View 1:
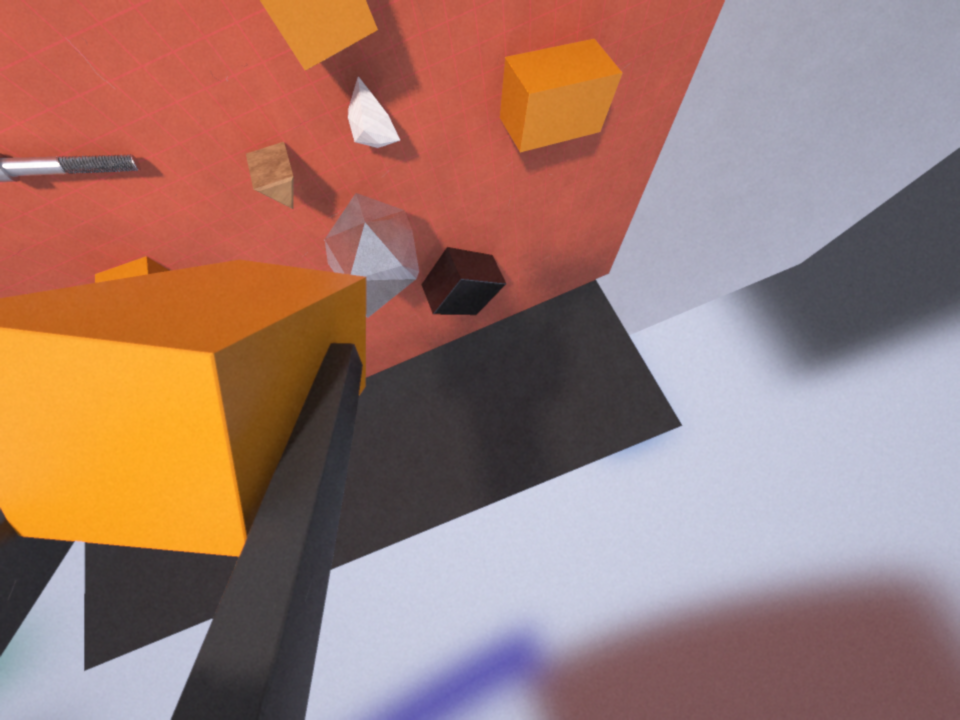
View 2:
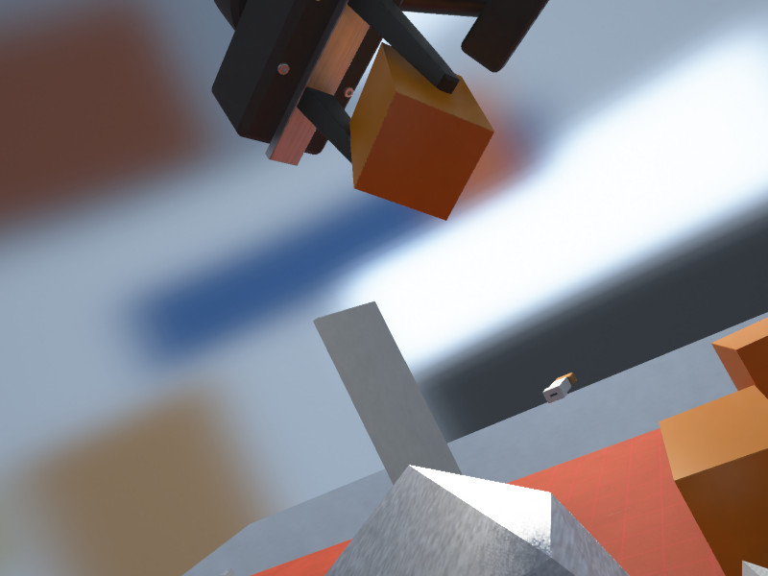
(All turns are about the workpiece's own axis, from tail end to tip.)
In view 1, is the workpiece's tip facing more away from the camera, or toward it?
Away
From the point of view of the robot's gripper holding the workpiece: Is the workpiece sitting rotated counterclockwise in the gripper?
No
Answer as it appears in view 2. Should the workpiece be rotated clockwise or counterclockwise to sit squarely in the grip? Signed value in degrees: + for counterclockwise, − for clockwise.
-7
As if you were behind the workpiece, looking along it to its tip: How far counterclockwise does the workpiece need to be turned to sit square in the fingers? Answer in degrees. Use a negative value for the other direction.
7
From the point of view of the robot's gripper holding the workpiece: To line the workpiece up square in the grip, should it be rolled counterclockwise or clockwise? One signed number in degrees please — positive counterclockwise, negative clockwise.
7
